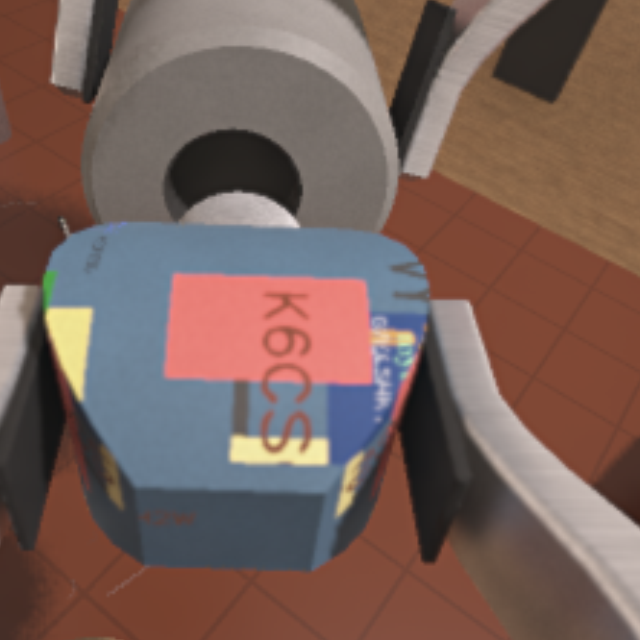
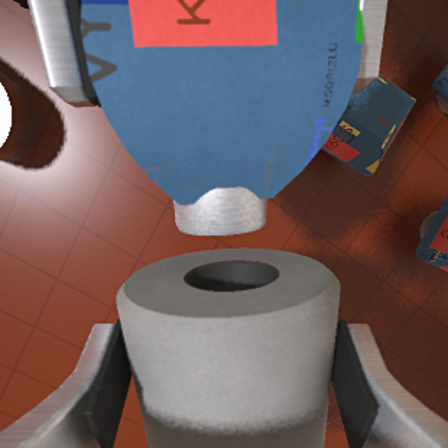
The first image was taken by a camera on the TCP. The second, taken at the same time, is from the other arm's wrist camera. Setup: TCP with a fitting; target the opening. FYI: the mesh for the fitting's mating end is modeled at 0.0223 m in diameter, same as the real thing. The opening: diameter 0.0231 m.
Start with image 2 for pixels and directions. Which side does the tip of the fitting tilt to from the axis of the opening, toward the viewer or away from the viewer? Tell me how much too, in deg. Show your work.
Tip at (221, 225)
30 mm back along its center line: (213, 75)
If it were straight, that would be at (212, 75)
The difference has a component of 0.1 px toward the viewer
At about 0.76 px/mm, that's 0.1 / 0.76 = 0.1 mm
Its back end leans asin(0.1 / 30) = 0° that way
Final answer: 0°

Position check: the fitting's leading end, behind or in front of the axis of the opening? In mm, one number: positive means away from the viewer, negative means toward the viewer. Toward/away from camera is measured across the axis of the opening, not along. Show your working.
Image 2: tip at (221, 225), opening at (231, 274)
Image 1: tip at (238, 246), opening at (232, 193)
Let g be the gap along the axis, d the offset away from image 2's camera, and s the offset to the right in image 2
s ≈ -1.8 mm
In image 2 it looks 12.0 mm out along the axis: 0.95 g + 0.31 d = 12.0
In image 1 it looks 8.8 mm out along the axis: 0.54 g + 0.83 d - 0.14 s = 8.8
Solving: g = 11.8 mm, d = 2.6 mm
Final answer: 2.6

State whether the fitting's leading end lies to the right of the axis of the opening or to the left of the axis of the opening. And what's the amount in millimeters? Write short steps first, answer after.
Tip at (221, 225), opening at (231, 274)
Gap along the axis ≈ 11.7 mm
Pushed straight in, it lands at (224, 271)
Its miss has a component of 6.8 px to the left
Scale that way ≈ 3.84 px/mm
Offset = 6.8 / 3.84 = 1.8 mm
Final answer: 1.8 mm left
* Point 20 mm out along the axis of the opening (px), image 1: (229, 262)
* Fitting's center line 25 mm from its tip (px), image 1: (234, 350)
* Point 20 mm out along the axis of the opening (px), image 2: (227, 190)
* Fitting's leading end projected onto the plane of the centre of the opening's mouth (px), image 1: (239, 207)

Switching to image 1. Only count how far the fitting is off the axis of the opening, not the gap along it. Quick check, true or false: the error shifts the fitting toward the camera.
False

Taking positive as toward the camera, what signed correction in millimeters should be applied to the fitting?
+2.9 mm
